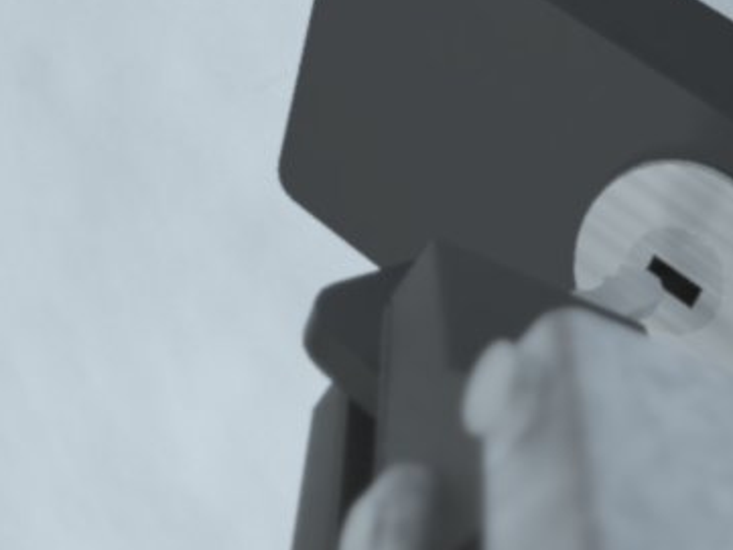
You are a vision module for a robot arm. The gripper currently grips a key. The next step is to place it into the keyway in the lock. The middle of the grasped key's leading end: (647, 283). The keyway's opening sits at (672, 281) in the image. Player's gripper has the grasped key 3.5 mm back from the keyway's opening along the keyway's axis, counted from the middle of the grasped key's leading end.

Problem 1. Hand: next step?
Tilt the key's tail end 3° toward the bottom of the picture and 6° further from the camera, pivoting on its tip. Shift the key 1.3 mm toward the bottom of the picture and 0.8 mm nearer to the camera. Then push it straight in.

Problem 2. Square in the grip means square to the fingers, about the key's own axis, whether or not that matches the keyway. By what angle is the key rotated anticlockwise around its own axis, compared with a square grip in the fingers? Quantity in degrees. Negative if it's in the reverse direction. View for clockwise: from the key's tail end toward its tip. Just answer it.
14

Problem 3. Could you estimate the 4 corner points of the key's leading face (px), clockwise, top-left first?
(645, 269), (659, 279), (648, 296), (635, 286)

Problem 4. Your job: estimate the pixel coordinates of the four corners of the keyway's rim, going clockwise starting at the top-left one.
(654, 253), (703, 288), (691, 309), (642, 274)

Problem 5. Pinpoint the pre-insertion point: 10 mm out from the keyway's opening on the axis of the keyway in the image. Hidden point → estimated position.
(629, 307)

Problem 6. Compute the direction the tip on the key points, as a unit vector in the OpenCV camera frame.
[0.55, -0.33, 0.77]

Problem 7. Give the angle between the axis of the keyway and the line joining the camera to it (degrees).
31

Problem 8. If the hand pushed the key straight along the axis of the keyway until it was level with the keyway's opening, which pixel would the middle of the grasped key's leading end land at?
(661, 274)

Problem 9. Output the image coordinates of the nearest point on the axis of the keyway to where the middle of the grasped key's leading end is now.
(658, 290)
